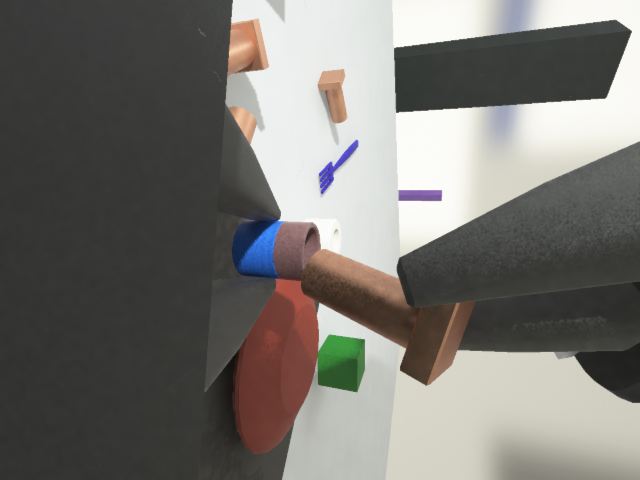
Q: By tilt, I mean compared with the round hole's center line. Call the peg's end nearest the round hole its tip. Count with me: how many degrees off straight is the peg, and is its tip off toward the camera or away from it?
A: 18 degrees, away from the camera.
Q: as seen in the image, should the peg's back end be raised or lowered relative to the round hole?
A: it should be raised.
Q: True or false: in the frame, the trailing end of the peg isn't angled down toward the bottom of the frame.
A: False
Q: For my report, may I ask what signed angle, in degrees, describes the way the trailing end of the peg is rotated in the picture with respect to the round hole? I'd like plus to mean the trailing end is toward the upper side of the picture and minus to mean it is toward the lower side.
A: -16°
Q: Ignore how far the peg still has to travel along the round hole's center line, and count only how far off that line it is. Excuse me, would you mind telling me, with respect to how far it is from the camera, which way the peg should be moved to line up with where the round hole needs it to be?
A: Farther from the camera
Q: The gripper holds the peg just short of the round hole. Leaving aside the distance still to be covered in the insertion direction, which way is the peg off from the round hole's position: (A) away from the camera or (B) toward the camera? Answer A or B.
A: B
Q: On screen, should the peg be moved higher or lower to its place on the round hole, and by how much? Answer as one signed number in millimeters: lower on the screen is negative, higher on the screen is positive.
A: +6.4 mm
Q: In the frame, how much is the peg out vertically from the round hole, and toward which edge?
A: 6.4 mm, toward the bottom edge
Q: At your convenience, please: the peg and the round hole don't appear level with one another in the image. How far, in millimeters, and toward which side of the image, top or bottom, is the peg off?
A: Toward the bottom, 6.4 mm
